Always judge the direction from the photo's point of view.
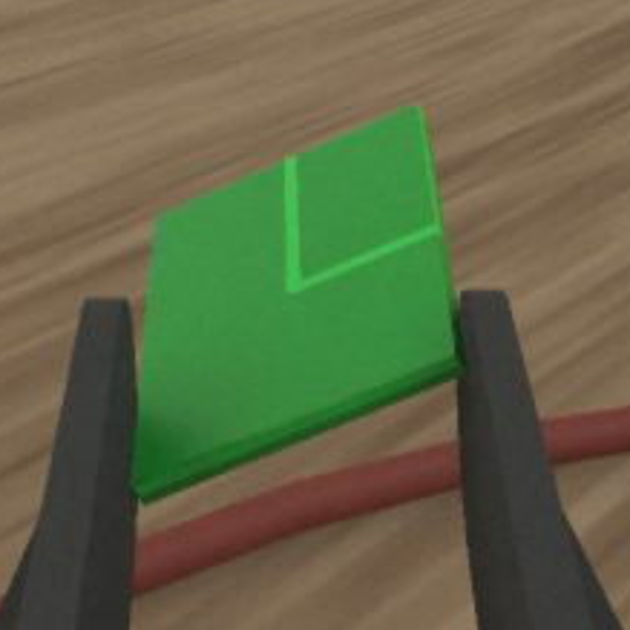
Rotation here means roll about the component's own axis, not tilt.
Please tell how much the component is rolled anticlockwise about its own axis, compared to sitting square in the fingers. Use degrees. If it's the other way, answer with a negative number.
25

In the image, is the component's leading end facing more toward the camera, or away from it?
Away
